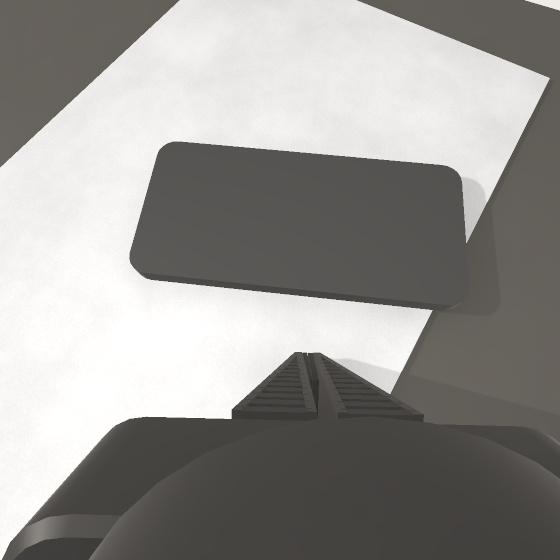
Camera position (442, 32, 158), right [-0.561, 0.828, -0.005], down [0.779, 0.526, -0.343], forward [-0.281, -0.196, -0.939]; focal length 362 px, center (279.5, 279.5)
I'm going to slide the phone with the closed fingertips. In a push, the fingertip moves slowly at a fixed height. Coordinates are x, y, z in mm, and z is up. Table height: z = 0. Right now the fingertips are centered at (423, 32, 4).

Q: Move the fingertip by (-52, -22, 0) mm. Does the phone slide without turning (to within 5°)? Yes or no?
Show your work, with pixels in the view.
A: The push goes from (307, 371) to (328, 249).
In the view, it goes mostly up.
The center of mass is at (301, 220).
The push's line passes right of the center of mass.
Pushing up, right of the center of mass, turns it counterclockwise.
Answer: No
